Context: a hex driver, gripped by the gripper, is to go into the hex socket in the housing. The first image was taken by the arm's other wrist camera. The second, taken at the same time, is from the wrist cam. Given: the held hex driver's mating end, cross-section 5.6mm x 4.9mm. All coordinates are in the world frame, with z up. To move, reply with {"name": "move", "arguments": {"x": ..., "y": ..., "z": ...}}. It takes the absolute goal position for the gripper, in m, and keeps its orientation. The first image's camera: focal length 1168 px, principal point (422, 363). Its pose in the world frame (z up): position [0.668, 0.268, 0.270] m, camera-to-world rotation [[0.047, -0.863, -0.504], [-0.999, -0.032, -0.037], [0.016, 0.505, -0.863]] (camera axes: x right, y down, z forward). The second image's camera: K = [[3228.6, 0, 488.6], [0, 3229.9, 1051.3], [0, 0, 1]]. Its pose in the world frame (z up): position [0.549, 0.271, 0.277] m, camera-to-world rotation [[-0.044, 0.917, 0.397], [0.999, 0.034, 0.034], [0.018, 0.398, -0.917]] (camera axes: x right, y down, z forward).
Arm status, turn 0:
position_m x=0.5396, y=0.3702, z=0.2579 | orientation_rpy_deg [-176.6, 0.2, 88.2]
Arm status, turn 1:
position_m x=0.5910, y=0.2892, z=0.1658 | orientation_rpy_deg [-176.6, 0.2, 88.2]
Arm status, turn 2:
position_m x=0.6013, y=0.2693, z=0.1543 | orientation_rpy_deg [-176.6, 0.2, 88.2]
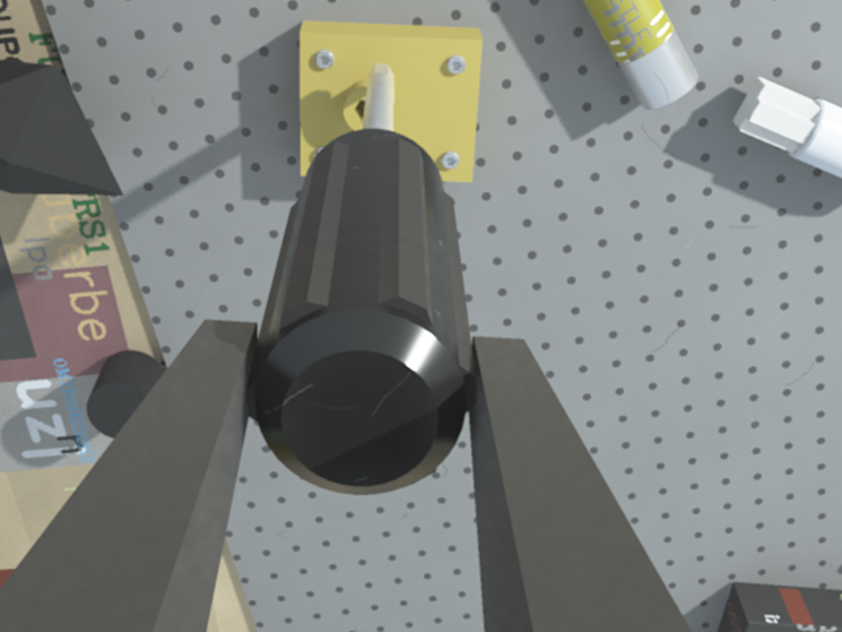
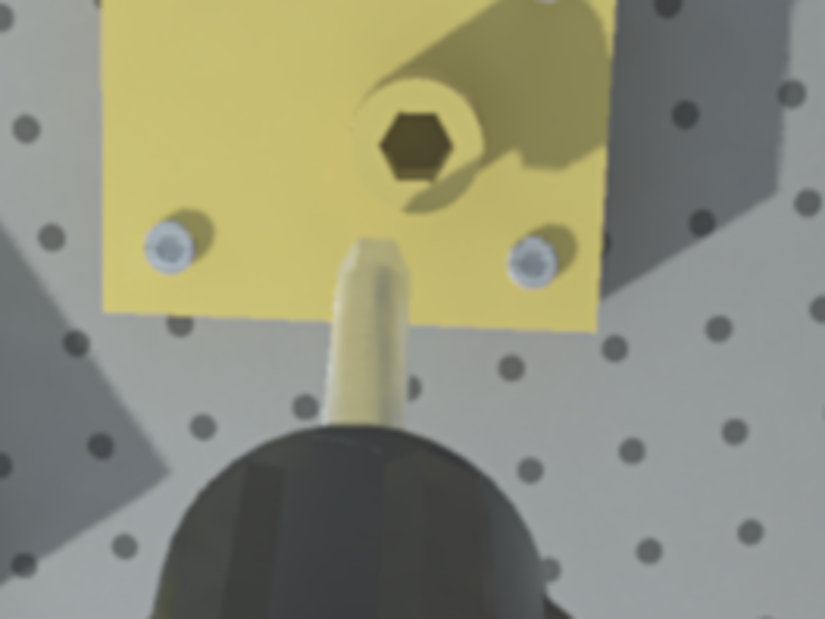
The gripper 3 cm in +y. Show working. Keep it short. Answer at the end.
Now at x=0.6013, y=0.2693, z=0.1543
Move by x=0.0000, y=0.0300, z=0.0000
x: 0.6013 + 0.0000 = 0.6013
y: 0.2693 + 0.0300 = 0.2993
z: 0.1543 + 0.0000 = 0.1543
So: {"name": "move", "arguments": {"x": 0.6013, "y": 0.2993, "z": 0.1543}}
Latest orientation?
[-176.6, 0.2, 88.2]
